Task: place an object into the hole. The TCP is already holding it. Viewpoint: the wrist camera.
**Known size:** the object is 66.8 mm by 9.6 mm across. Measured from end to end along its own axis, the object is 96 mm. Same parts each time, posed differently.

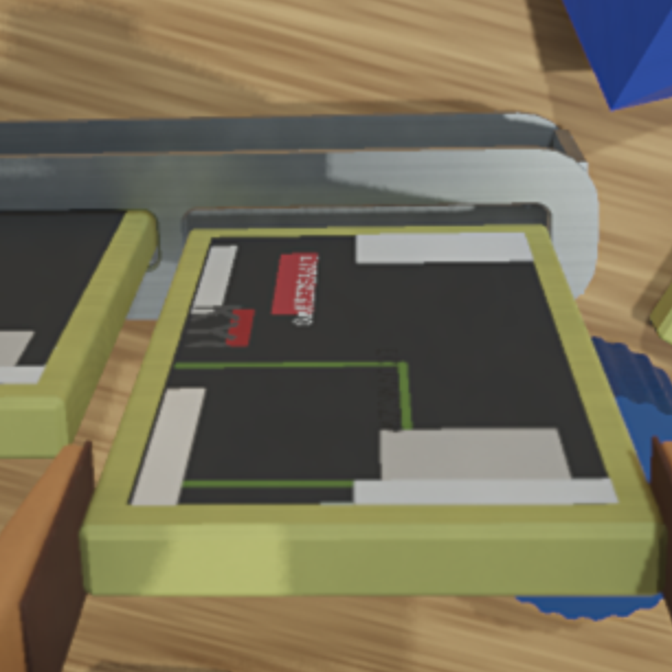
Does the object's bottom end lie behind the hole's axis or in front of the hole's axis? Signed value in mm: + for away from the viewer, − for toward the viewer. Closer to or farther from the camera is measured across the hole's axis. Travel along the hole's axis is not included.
0.8
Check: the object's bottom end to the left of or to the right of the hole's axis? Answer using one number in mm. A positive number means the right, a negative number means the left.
0.2
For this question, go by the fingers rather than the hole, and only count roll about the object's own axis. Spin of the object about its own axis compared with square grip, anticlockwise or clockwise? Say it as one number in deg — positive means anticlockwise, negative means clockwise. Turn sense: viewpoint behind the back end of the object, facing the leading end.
0.0
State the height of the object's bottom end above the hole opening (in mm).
3.6

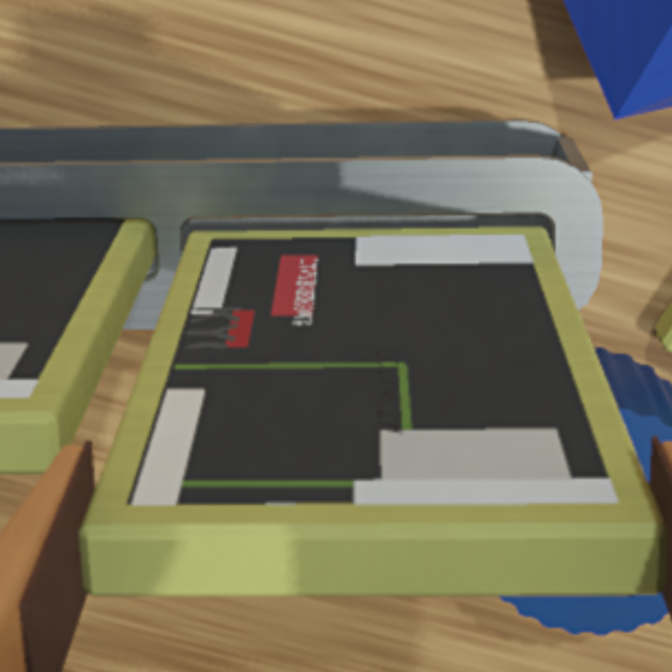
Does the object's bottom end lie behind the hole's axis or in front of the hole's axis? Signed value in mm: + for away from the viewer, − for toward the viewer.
0.6
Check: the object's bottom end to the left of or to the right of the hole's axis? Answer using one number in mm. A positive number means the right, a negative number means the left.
0.0
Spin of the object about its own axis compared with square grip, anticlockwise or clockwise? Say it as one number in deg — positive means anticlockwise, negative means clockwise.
0.0
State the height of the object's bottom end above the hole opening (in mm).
0.4

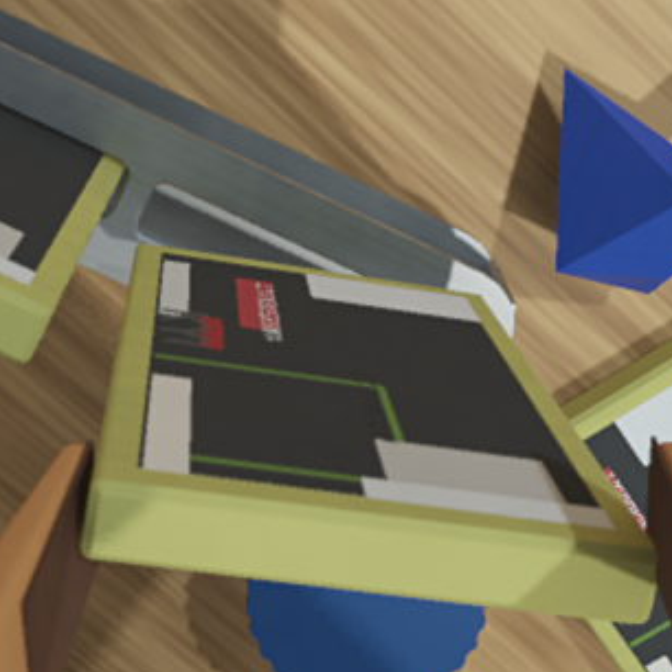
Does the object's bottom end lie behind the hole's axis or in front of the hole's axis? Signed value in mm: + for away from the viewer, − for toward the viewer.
-2.7
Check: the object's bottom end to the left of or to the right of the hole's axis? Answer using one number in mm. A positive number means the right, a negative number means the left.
1.3
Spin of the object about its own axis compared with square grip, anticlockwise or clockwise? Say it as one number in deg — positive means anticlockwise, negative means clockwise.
-11.9
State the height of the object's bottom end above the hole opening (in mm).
12.8

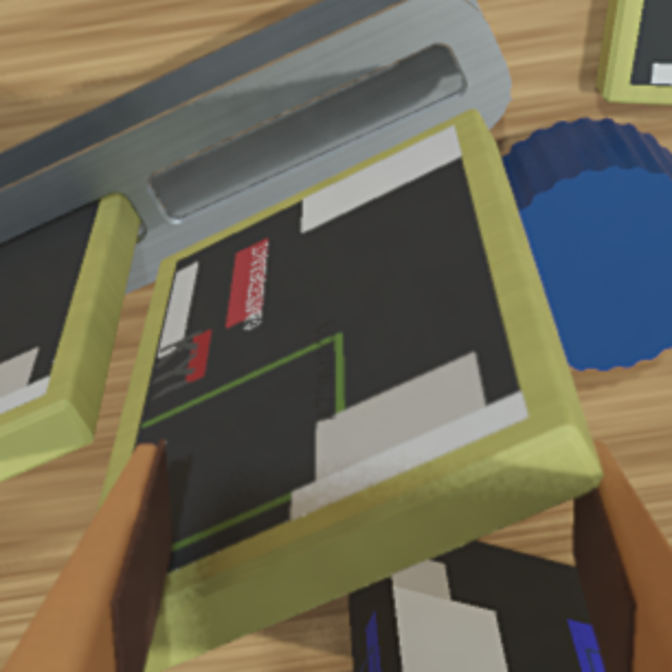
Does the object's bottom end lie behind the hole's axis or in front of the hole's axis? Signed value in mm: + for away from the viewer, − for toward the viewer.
0.9
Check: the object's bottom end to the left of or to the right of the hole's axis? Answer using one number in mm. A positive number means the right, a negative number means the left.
3.1
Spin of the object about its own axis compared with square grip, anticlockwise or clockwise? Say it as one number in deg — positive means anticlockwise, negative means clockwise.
26.7
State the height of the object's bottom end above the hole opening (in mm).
29.6

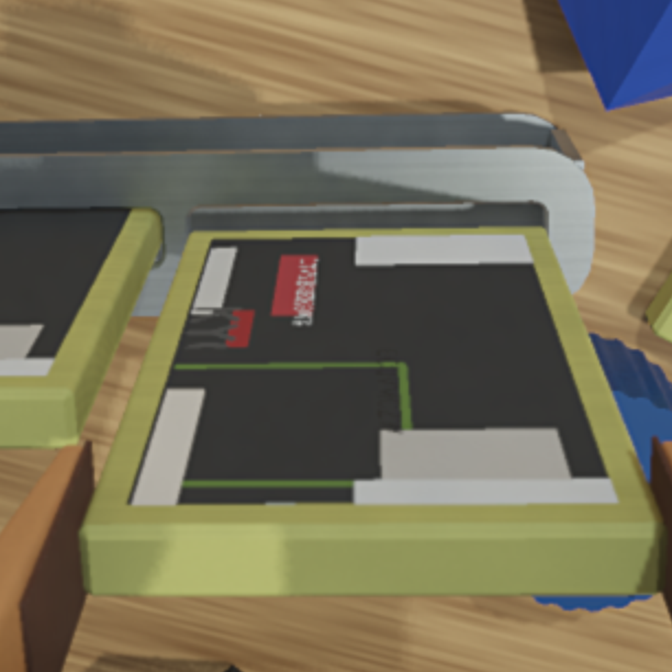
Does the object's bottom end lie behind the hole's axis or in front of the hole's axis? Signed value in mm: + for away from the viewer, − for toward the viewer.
0.0
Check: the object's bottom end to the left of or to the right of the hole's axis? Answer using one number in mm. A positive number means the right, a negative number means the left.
0.0
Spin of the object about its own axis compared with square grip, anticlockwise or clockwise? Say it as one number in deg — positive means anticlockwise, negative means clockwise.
0.0
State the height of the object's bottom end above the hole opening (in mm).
8.3

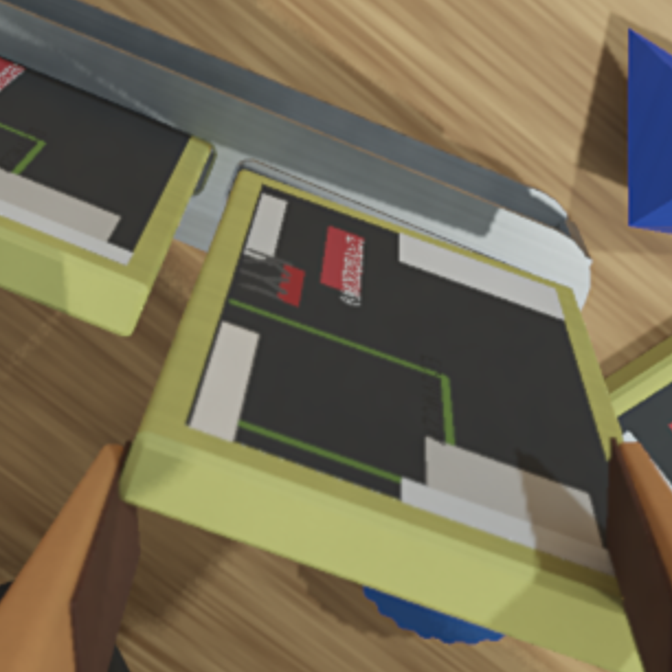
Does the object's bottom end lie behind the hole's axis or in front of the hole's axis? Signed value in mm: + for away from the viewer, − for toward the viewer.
-9.6
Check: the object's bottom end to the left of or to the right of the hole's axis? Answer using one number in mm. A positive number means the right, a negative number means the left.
3.1
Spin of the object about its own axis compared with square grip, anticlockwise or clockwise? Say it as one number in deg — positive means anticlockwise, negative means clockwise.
-21.3
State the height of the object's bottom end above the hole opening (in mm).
26.3

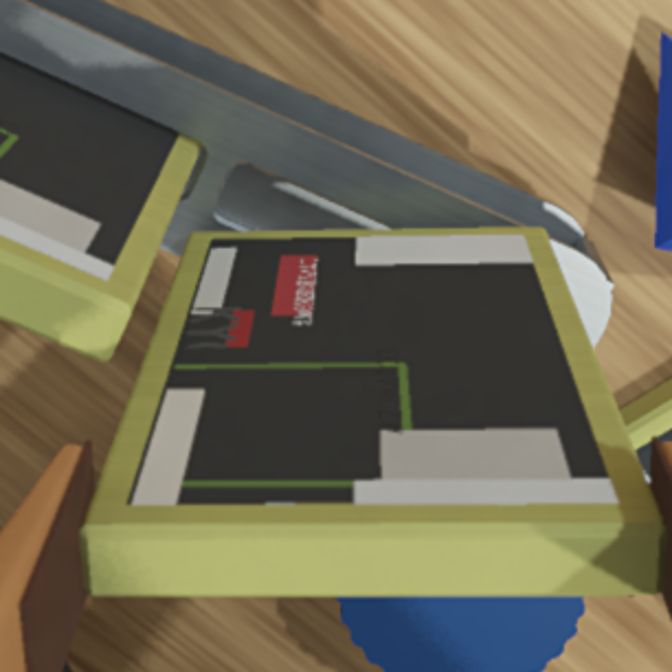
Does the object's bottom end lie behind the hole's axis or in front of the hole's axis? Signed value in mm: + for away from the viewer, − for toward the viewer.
-3.6
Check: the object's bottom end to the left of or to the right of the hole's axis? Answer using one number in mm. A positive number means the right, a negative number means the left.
-3.9
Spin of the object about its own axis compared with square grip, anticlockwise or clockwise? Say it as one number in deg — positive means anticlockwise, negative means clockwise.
0.0
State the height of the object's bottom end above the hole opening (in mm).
3.8
